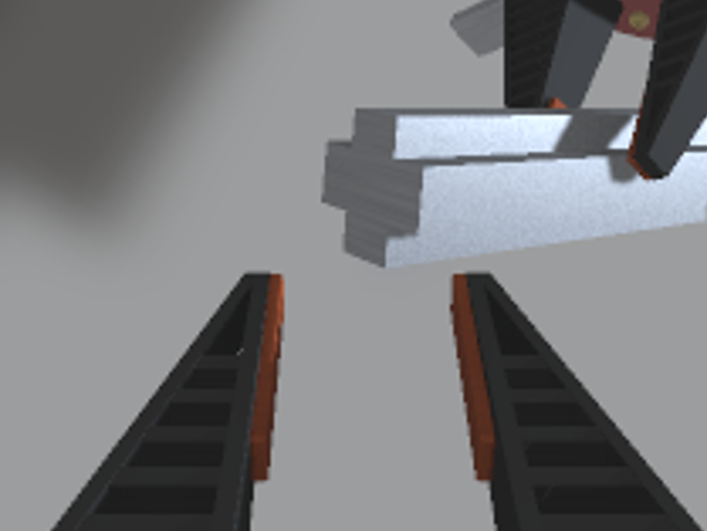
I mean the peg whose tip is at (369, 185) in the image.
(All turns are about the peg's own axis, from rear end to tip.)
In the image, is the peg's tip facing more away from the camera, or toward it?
Toward

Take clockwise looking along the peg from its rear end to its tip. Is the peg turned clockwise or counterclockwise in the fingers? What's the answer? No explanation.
Counterclockwise
